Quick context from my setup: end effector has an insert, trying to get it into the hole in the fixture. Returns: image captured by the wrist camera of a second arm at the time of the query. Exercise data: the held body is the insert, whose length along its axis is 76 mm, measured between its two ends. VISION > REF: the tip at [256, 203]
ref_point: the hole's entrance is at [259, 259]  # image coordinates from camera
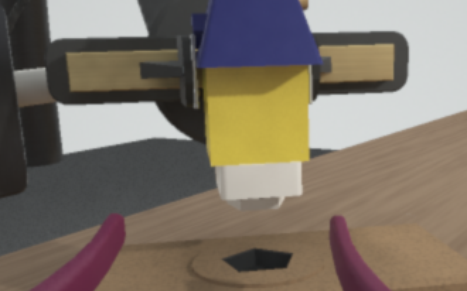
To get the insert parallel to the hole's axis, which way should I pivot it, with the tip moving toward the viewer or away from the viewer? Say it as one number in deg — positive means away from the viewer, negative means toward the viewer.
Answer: 0

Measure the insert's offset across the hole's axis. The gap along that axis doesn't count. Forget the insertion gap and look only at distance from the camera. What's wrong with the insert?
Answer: Too far from the camera.

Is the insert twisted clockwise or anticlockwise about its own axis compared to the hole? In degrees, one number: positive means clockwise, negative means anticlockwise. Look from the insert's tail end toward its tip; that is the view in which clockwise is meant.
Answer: 0

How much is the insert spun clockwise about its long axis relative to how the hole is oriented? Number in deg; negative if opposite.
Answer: 0

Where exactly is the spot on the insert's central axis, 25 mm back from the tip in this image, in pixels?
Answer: [254, 130]

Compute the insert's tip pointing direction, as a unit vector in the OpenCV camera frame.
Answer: [0.02, 0.96, 0.26]

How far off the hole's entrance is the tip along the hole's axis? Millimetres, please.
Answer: 15.7 mm

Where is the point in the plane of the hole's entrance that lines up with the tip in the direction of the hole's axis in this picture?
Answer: [258, 248]

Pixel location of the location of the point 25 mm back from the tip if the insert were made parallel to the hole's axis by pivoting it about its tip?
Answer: [253, 130]
